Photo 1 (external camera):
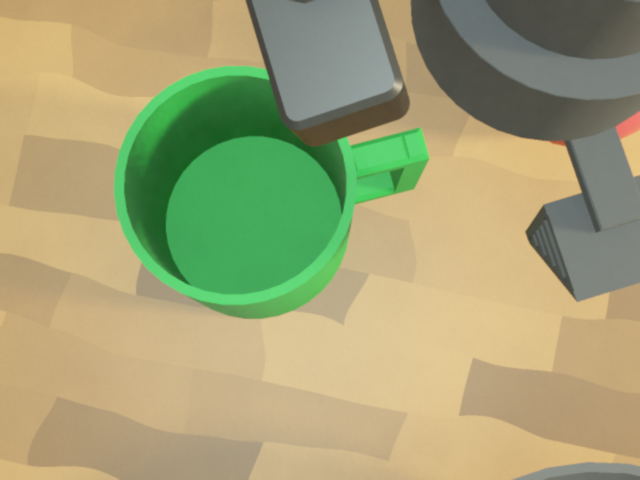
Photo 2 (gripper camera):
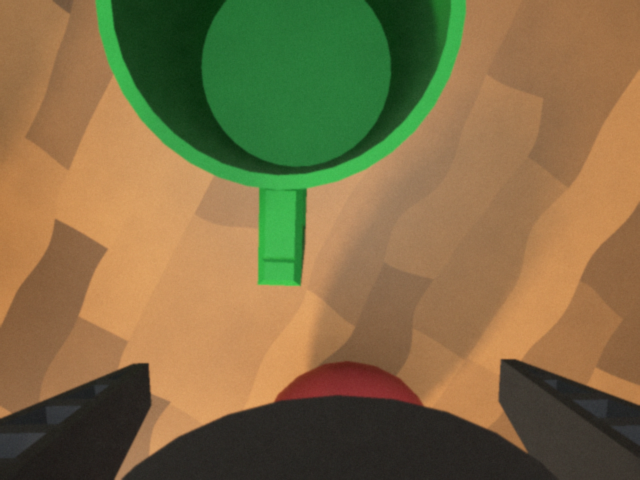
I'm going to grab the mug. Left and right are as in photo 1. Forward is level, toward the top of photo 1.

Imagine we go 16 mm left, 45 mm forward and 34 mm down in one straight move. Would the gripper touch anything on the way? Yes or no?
No
